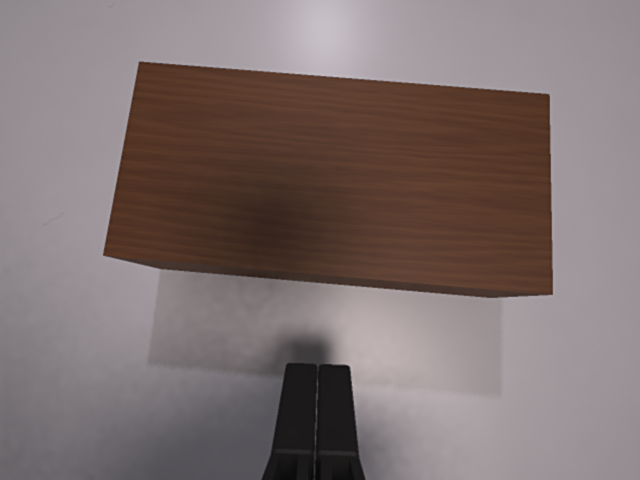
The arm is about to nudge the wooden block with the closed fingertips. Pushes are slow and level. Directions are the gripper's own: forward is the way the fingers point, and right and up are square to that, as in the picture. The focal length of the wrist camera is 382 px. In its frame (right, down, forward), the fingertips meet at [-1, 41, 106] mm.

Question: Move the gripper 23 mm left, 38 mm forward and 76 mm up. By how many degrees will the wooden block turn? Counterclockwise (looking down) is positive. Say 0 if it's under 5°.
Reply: -42

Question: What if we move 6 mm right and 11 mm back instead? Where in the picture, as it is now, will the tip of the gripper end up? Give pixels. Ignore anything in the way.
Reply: [338, 416]
